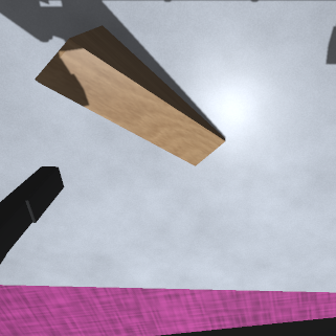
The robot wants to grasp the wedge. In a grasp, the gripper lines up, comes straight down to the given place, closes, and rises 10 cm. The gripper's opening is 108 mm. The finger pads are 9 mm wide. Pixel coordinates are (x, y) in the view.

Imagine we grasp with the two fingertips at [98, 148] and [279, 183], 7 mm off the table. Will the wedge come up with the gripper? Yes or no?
No
